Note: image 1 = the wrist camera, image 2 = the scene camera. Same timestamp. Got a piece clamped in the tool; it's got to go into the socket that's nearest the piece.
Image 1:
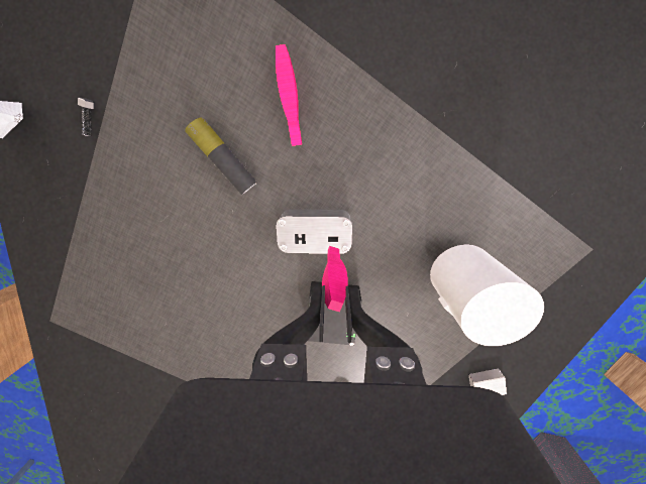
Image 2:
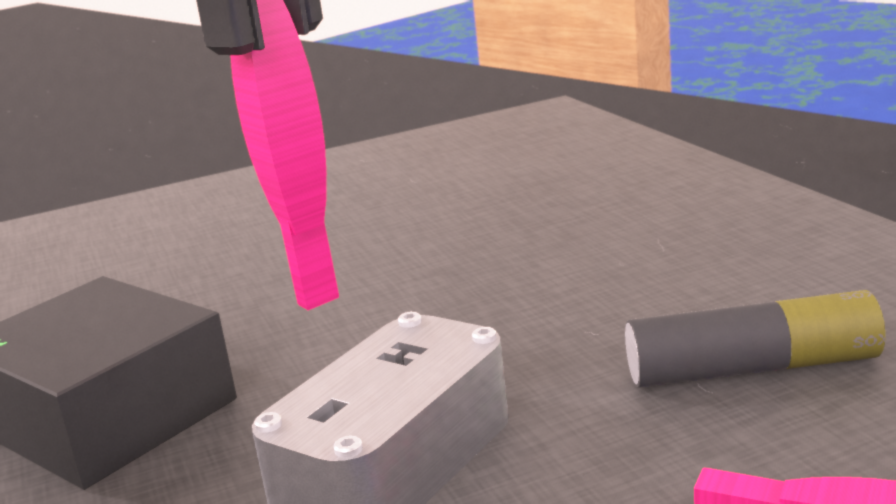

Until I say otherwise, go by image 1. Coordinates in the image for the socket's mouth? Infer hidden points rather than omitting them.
(333, 239)
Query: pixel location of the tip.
(333, 249)
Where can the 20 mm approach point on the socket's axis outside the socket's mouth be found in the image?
(333, 248)
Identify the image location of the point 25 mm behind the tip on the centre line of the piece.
(334, 265)
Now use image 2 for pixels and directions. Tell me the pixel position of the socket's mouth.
(327, 410)
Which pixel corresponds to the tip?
(318, 301)
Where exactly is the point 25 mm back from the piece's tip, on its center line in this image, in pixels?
(296, 195)
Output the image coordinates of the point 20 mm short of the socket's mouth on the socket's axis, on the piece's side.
(314, 333)
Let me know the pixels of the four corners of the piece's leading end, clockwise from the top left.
(298, 305), (329, 292), (338, 297), (308, 310)
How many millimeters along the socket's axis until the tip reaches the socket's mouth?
28.8 mm
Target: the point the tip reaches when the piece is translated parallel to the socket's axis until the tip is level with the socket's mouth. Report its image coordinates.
(338, 413)
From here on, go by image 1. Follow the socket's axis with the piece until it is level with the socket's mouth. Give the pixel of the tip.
(333, 235)
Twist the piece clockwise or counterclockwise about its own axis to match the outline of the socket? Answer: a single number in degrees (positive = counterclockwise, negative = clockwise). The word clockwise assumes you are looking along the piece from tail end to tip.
19
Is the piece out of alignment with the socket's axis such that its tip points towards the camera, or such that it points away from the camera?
Towards
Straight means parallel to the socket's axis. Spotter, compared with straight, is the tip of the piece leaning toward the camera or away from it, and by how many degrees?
Toward the camera, 2°
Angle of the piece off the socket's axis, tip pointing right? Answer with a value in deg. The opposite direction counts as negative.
-1
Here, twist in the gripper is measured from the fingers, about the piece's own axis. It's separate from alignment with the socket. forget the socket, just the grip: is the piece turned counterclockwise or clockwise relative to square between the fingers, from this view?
clockwise
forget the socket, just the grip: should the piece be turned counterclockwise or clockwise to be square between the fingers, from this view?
counterclockwise
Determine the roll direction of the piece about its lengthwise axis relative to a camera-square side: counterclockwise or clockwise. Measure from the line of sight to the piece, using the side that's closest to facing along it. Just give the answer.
Clockwise
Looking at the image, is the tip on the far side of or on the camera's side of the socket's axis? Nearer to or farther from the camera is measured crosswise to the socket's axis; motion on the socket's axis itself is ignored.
Camera's side
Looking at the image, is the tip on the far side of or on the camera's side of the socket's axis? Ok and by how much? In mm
3.4 mm to the camera's side
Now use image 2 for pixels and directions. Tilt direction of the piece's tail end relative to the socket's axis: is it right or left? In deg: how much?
2° left
